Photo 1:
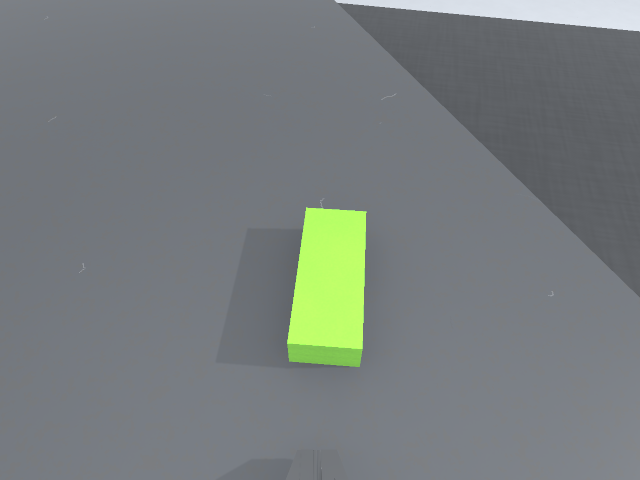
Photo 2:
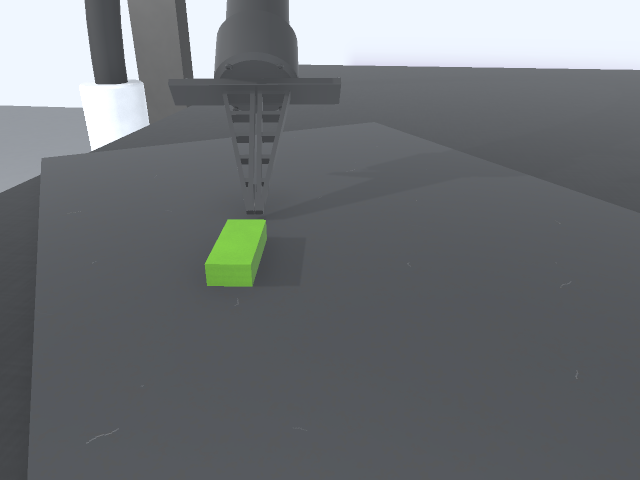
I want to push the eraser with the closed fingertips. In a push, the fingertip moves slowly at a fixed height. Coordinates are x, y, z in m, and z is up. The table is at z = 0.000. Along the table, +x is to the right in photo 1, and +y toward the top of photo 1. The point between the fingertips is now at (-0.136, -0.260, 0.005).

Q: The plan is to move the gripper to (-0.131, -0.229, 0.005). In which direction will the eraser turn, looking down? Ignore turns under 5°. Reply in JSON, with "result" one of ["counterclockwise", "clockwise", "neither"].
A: {"result": "neither"}

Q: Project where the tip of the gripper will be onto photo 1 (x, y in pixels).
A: (331, 348)

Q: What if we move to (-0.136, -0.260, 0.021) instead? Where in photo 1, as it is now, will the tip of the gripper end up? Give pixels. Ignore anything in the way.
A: (317, 438)
